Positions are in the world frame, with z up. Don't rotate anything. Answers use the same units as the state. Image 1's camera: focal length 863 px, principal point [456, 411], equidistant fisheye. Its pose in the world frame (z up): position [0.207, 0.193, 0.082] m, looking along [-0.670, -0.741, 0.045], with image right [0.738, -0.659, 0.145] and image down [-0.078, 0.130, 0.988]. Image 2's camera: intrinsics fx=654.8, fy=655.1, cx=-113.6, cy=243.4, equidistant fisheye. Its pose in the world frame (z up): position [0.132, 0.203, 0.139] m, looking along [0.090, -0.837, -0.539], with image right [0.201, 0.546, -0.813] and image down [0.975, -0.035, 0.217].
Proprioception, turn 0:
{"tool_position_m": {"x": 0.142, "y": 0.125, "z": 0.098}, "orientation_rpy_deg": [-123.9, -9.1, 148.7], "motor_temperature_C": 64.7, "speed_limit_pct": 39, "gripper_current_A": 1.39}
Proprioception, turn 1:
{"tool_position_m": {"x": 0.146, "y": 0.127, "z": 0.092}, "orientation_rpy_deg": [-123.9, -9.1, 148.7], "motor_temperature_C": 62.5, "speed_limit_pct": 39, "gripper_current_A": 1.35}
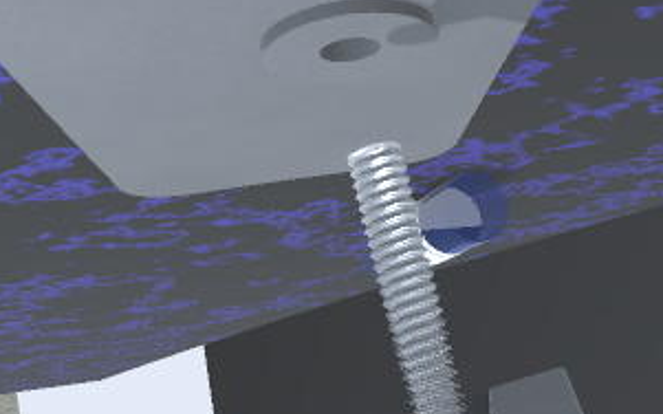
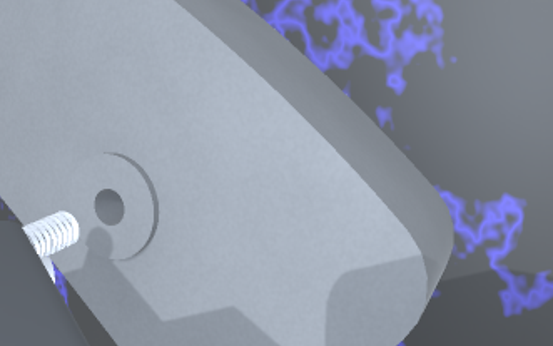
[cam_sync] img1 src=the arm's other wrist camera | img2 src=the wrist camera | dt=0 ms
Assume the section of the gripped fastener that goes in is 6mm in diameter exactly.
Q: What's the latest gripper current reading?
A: 1.35 A
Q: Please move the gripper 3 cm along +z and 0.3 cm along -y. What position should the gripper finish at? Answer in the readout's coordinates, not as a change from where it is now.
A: {"x": 0.146, "y": 0.124, "z": 0.122}
